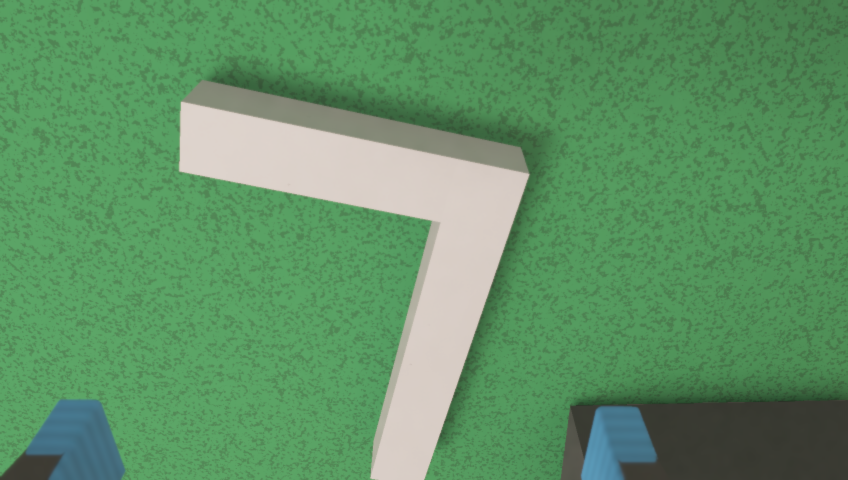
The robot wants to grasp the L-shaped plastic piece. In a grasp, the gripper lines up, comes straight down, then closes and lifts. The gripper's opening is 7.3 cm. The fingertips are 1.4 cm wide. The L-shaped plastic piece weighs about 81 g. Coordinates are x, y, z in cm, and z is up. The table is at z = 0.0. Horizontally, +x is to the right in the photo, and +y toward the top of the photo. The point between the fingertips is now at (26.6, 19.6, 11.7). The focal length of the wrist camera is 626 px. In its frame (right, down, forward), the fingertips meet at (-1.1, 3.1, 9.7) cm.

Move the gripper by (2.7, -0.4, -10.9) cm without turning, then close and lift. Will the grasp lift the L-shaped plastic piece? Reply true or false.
false
